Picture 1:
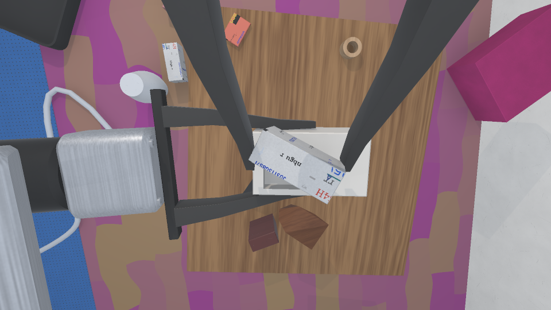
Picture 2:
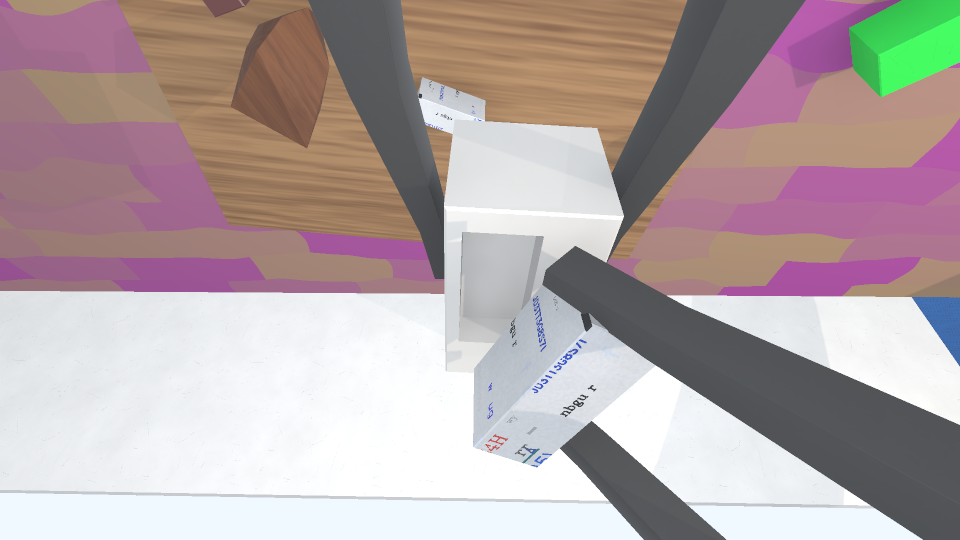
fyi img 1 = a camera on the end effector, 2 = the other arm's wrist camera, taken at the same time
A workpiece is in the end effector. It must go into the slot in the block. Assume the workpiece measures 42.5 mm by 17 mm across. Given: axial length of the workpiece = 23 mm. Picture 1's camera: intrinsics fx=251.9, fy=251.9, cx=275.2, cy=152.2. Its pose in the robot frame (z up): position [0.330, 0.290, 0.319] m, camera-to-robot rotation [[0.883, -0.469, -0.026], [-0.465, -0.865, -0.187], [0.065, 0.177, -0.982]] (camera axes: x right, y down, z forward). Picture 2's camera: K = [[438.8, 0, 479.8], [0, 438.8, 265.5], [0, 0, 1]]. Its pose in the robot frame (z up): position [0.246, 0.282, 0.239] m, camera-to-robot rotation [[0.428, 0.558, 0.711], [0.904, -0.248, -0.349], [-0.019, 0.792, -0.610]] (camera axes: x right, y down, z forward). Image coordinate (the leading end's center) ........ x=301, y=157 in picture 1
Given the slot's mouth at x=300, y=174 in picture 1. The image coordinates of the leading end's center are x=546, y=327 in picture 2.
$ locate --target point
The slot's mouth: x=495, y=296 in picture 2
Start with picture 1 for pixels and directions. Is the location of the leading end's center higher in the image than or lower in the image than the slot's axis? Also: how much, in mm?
Higher, 12 mm
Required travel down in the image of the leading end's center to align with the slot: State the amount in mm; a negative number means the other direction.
12
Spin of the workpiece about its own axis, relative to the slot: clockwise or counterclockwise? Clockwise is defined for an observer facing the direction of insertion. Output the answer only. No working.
Clockwise
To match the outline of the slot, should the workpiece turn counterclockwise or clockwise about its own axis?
Counterclockwise
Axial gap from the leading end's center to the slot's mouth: 9 mm
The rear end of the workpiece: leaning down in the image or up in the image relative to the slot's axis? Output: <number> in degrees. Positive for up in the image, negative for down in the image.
1
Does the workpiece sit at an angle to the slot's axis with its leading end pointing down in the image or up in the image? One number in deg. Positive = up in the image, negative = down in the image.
-1
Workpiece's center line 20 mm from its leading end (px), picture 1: x=295, y=165
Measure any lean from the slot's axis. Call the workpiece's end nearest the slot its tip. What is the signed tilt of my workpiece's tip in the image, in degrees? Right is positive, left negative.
11°
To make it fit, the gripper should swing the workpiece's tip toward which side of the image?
Left
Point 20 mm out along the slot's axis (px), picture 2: x=495, y=364
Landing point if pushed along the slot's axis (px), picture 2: x=543, y=297
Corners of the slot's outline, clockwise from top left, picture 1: x=263, y=159, x=338, y=160, x=336, y=190, x=263, y=188
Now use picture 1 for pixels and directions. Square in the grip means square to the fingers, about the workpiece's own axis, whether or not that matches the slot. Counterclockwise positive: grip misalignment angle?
-26°
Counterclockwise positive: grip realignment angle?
+26°
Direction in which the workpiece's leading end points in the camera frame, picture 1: [0.22, -0.17, 0.96]
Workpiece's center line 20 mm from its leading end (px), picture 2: x=558, y=395
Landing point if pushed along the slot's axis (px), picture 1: x=300, y=154
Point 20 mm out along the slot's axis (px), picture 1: x=302, y=185
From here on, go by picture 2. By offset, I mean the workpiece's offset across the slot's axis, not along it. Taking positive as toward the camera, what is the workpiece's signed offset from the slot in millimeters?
-1 mm
